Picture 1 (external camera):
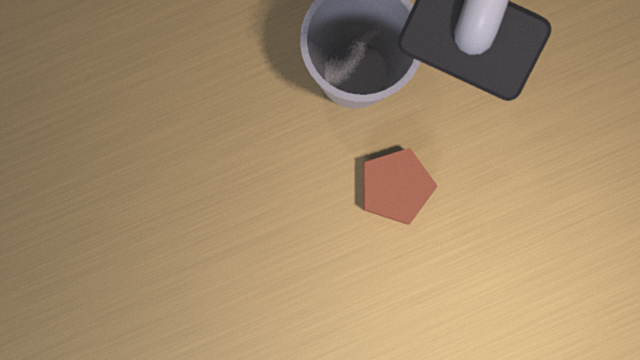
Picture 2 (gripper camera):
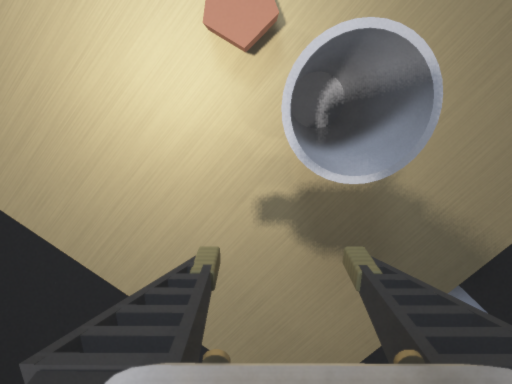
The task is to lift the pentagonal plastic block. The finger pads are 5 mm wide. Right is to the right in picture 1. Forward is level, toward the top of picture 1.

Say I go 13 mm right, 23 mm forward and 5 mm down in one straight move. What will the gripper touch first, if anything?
Nothing
